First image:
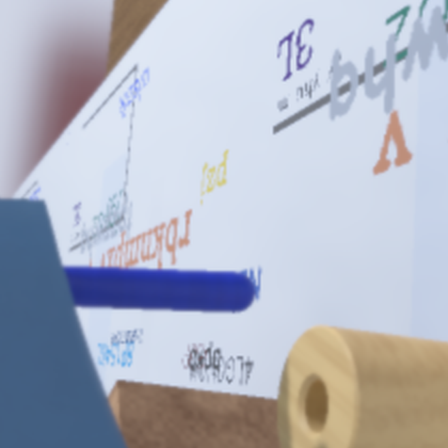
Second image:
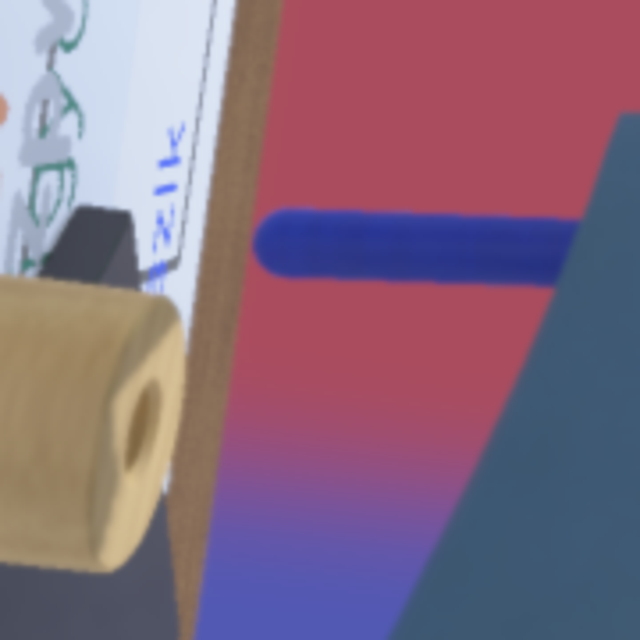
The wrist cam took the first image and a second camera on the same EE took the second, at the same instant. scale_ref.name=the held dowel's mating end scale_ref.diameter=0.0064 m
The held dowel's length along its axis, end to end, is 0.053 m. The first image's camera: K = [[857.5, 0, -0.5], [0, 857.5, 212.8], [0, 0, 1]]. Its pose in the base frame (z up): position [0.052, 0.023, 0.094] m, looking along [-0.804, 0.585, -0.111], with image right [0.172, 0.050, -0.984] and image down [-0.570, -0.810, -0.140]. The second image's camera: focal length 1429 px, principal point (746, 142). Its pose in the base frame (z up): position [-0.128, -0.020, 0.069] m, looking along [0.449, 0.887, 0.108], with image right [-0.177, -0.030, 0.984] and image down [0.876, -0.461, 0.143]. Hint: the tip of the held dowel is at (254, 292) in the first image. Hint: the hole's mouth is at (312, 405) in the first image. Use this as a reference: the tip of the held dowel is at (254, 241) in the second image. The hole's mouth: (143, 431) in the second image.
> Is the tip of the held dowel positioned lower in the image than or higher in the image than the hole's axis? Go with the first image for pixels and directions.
higher

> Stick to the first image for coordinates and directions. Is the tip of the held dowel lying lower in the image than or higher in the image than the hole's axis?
higher

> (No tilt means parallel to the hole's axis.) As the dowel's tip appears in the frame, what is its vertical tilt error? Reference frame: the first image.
Tip tilted up

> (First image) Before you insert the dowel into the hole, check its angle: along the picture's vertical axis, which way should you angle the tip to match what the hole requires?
Down

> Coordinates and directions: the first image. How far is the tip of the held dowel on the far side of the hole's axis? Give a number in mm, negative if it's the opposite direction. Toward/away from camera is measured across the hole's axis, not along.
15.1

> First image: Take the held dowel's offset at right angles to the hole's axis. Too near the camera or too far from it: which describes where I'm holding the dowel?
Too far from it.

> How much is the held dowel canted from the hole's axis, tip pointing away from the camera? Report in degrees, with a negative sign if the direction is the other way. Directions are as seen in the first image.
-6

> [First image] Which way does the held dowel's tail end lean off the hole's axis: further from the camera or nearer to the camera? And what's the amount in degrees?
6 degrees further
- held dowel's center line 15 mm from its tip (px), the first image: (156, 289)
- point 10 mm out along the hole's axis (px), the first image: (241, 397)
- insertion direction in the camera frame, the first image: [0.98, 0.14, 0.11]
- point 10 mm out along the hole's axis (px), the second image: (271, 446)
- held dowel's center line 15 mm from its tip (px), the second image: (420, 247)
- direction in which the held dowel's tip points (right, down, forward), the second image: [-1.00, -0.04, -0.02]
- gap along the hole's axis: 3.0 mm
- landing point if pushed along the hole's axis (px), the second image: (220, 237)
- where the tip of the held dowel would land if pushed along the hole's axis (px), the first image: (273, 295)
